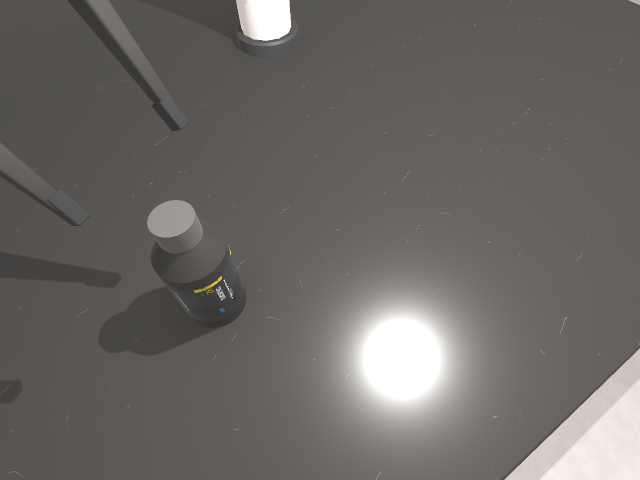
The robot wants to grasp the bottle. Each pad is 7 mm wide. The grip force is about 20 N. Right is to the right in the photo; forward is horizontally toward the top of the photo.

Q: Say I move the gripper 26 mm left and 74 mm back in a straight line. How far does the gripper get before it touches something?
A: All the way
